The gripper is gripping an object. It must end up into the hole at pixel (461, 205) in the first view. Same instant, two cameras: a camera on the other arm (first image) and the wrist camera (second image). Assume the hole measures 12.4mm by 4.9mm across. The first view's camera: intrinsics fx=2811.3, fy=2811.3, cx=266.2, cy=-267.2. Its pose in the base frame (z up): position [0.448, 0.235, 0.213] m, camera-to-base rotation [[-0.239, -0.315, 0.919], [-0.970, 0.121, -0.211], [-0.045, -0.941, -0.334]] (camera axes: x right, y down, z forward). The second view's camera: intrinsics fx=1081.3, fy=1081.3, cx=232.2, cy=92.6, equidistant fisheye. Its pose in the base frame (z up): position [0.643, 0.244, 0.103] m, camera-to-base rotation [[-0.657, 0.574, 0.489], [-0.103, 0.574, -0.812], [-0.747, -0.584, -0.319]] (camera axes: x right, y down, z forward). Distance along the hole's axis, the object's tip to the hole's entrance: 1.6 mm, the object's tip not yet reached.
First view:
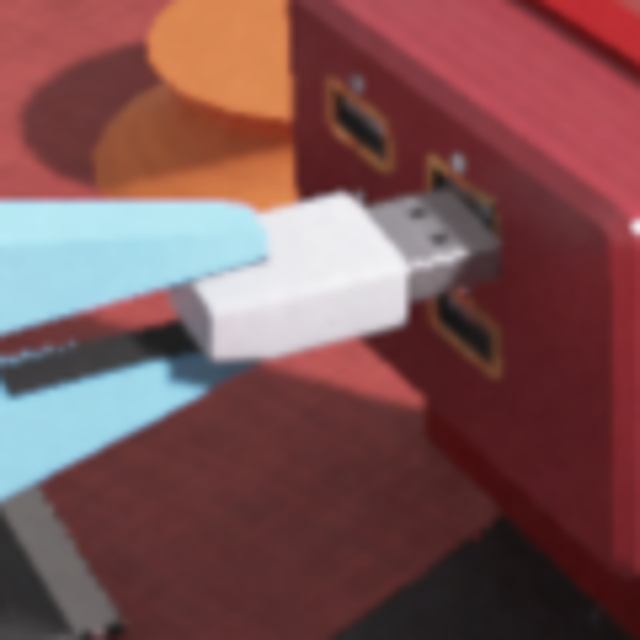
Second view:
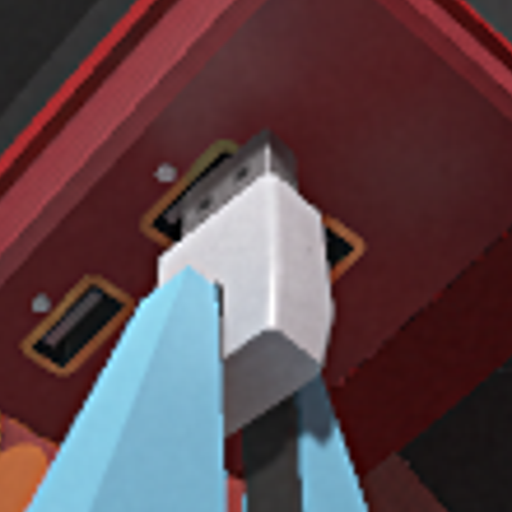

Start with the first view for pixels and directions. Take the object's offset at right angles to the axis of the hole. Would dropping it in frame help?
No

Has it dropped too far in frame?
Yes

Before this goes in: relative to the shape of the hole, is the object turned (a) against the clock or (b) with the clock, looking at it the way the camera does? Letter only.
b

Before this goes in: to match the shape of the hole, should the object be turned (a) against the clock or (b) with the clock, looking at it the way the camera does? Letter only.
a

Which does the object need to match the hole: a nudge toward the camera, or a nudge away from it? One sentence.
It needs a nudge away from the camera.

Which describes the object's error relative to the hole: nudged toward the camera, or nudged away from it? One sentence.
It's nudged toward the camera.

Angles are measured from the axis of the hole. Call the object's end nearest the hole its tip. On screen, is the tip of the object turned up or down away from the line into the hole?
down

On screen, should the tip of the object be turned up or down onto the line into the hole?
up

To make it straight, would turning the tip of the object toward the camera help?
No

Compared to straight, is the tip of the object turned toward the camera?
Yes
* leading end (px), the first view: (475, 232)
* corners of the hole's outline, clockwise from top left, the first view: (431, 162), (491, 209), (492, 249), (432, 201)
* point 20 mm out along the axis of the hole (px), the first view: (300, 256)
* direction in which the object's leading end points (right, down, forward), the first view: [0.91, -0.16, 0.37]
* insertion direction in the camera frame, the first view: [0.88, -0.19, 0.43]
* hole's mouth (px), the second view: (203, 199)
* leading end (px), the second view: (238, 173)
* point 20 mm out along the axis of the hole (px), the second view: (211, 308)
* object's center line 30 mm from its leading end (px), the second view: (240, 362)
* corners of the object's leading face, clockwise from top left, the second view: (183, 193), (266, 125), (295, 152), (213, 218)
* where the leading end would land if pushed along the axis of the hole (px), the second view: (237, 166)
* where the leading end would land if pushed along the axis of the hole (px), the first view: (488, 228)
